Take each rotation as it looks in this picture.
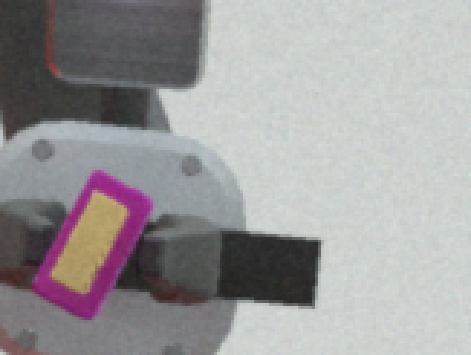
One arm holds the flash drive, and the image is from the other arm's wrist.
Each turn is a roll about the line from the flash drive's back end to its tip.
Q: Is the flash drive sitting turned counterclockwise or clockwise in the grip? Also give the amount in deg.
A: Clockwise, 22.6°
